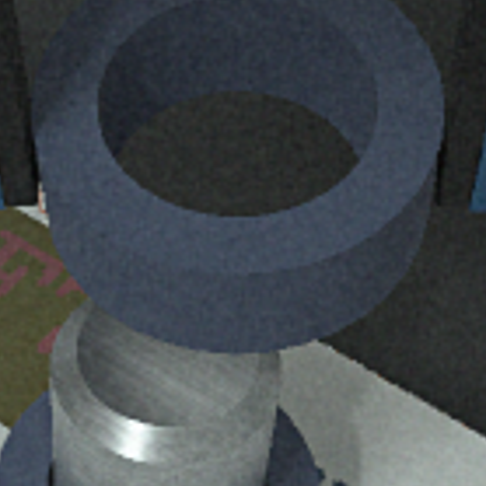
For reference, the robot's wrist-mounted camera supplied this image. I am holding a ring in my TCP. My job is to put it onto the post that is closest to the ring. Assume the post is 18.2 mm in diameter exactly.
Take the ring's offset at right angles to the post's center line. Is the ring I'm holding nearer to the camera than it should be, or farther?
It's farther than it should be.
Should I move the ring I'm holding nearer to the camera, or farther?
I should move it nearer.
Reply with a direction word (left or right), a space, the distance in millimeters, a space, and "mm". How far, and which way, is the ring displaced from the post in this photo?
right 4.1 mm
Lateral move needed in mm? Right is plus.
-4.1 mm
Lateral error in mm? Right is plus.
4.1 mm
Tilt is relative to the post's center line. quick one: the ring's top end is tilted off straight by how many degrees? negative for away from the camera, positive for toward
+5°
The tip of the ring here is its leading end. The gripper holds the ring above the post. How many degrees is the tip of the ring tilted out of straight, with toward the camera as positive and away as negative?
-5°
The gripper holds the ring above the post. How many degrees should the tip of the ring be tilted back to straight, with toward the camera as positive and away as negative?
+5°
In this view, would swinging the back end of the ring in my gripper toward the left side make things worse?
Yes
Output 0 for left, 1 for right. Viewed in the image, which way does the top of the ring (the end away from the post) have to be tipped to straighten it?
1
